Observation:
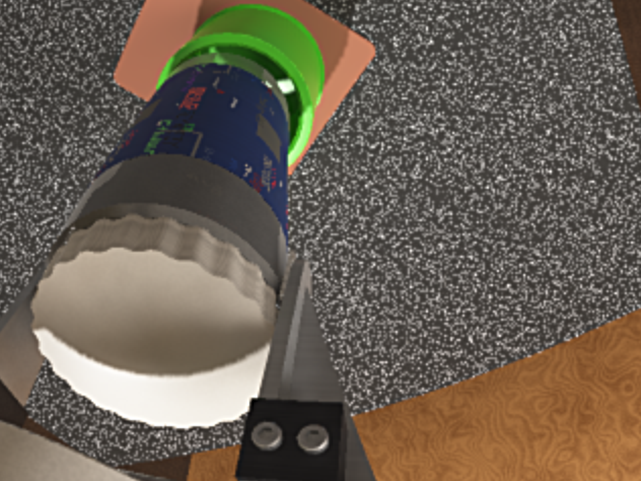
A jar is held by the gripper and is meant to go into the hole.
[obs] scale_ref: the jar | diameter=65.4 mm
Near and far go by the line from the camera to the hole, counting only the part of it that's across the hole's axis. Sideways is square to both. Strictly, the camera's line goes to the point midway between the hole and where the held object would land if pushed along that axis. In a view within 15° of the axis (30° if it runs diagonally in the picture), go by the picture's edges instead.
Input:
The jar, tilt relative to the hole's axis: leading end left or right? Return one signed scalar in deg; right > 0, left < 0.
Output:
-4
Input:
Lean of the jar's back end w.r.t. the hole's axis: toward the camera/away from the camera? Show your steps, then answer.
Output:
Leading end at (221, 118)
50 mm back along its center line: (204, 166)
If it were straight, that would be at (191, 173)
The difference has a component of 11.2 px toward the camera
At about 2.11 px/mm, that's 11.2 / 2.11 = 5.3 mm
Its back end leans asin(5.3 / 50) = 6° that way, so its leading end points away from the camera
Answer: toward
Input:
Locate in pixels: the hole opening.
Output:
(231, 113)
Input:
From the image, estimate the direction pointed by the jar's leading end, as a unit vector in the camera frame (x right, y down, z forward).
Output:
[-0.18, -0.49, 0.85]
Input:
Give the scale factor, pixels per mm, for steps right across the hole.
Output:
2.0
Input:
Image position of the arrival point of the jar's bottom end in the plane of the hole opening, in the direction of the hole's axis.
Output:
(224, 113)
